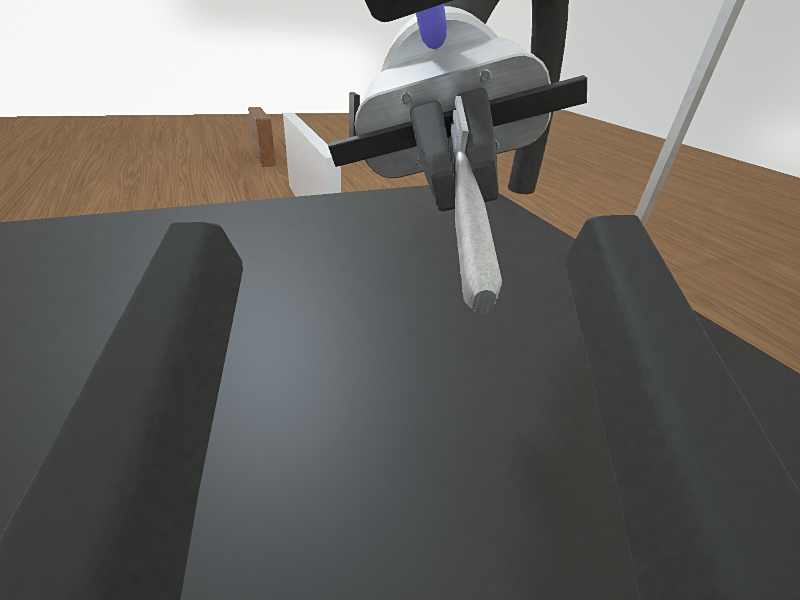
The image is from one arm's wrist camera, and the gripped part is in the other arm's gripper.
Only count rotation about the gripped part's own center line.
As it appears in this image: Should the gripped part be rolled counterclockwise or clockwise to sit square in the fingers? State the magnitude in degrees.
counterclockwise, 18.6 degrees
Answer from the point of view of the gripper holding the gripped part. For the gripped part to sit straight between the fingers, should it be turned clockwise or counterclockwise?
clockwise
